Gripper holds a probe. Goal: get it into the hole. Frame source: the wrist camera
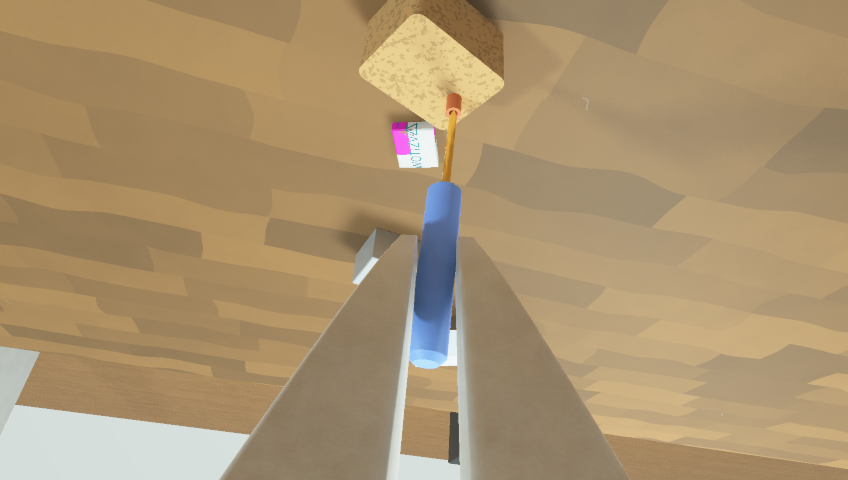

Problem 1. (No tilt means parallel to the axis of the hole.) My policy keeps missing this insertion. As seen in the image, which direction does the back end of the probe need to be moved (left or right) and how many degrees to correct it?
Right, 2 degrees
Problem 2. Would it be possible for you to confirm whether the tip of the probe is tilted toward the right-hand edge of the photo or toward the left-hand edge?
It is tilted toward the right-hand edge.
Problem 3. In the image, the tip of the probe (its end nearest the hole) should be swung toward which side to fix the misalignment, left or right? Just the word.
left
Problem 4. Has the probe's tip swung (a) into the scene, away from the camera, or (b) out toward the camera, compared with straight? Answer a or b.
b
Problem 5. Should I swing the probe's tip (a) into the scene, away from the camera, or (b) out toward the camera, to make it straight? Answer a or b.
a
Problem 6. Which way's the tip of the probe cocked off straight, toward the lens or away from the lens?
Toward
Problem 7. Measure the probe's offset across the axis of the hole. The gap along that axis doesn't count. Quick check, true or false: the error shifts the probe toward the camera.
True
